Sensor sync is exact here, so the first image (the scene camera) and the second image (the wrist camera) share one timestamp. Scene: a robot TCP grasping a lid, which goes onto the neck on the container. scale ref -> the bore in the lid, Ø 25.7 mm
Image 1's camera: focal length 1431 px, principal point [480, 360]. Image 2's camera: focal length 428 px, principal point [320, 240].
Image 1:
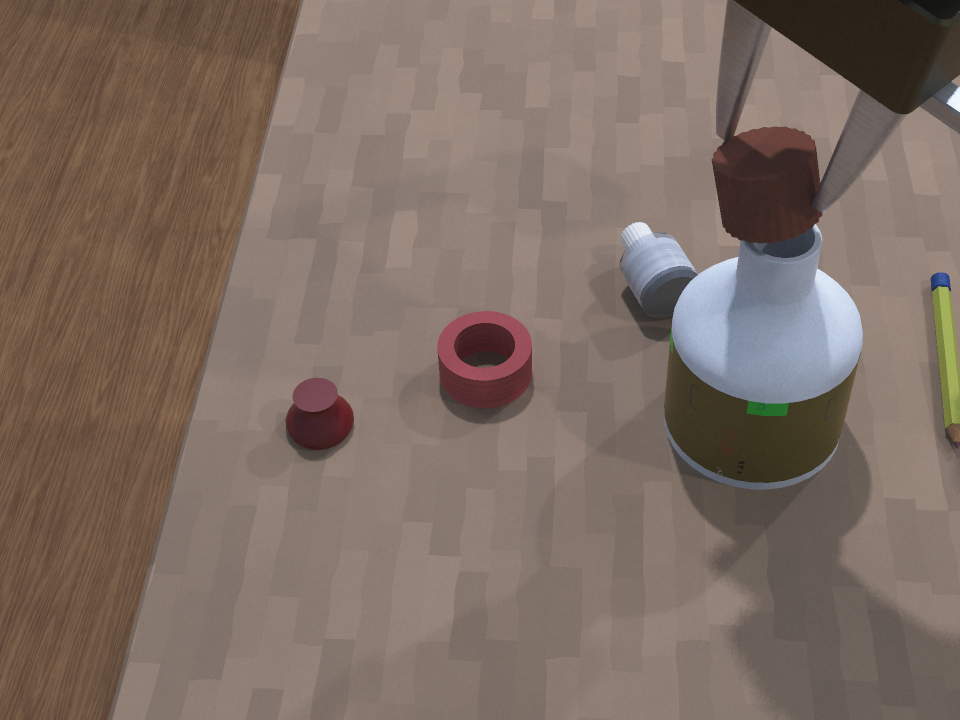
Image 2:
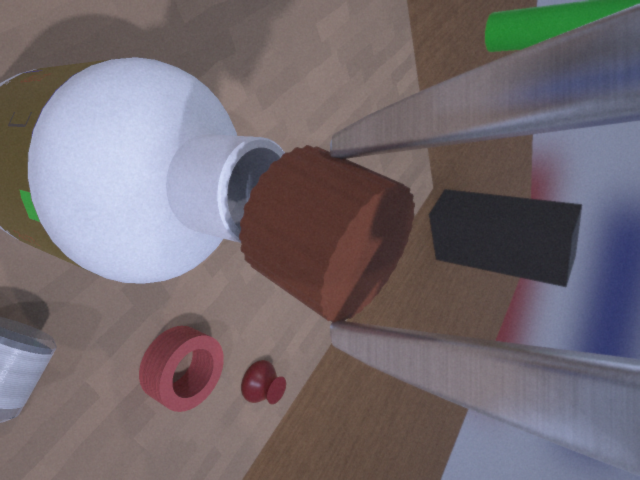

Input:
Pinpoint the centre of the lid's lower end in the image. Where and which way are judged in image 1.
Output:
[772, 214]
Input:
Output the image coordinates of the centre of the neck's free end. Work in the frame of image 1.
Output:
[781, 235]
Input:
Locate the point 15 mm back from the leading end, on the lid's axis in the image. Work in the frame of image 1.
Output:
[766, 174]
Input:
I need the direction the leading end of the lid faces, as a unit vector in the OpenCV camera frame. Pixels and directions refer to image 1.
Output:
[0.24, 0.77, 0.59]
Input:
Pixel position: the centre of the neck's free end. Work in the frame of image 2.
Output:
[260, 192]
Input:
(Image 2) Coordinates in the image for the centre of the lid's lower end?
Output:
[292, 211]
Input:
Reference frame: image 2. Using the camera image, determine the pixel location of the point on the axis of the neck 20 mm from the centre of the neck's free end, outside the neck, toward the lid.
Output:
[330, 203]
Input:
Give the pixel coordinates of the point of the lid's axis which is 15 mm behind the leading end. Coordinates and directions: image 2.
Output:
[342, 240]
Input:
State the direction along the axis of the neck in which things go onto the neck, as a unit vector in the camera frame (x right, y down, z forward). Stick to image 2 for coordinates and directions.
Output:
[-0.80, -0.17, 0.57]
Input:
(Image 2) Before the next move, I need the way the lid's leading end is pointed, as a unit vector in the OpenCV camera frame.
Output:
[-0.75, -0.44, 0.50]
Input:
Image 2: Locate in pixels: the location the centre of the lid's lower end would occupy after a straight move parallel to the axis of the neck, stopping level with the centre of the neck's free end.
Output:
[266, 206]
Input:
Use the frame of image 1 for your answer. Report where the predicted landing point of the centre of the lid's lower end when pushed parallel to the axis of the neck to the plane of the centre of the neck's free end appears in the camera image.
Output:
[769, 234]
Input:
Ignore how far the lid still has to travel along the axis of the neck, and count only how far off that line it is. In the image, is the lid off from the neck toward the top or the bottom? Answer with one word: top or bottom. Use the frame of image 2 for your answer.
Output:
bottom
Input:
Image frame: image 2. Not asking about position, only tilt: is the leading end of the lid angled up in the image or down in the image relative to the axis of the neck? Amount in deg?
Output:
15.7 degrees up
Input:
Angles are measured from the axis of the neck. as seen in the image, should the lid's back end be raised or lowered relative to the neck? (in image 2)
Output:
it should be raised.
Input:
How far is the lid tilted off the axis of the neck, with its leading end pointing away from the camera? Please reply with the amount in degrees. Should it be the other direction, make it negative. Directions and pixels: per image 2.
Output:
-1.8
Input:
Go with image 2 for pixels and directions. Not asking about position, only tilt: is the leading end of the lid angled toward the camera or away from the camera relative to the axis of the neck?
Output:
Toward
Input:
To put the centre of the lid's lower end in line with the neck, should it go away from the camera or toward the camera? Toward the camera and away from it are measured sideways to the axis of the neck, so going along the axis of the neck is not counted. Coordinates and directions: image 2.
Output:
Toward
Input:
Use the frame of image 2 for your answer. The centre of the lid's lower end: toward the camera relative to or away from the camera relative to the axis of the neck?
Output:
Away
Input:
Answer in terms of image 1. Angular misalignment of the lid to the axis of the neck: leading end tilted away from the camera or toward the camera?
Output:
Toward
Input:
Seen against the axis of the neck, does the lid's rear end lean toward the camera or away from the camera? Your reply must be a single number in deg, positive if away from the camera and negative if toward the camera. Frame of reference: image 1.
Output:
+7.4
